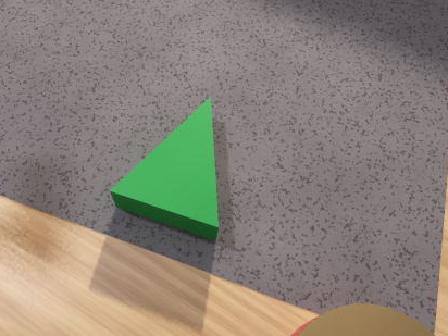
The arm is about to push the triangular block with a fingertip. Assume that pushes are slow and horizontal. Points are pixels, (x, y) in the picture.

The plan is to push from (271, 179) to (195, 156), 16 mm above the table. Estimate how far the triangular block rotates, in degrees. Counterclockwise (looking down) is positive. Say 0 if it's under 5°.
13
